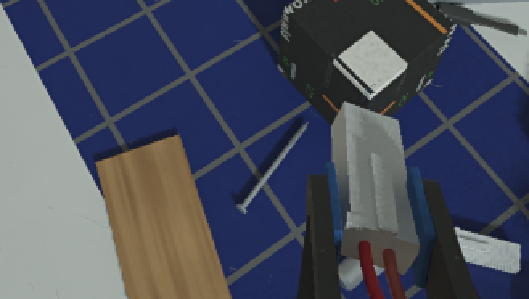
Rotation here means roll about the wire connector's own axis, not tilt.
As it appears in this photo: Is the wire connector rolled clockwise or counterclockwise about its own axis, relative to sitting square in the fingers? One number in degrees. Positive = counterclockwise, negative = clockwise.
-17
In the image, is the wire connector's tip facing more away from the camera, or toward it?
Away
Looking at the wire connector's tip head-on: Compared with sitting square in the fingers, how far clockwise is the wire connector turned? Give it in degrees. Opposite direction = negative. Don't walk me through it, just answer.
-17
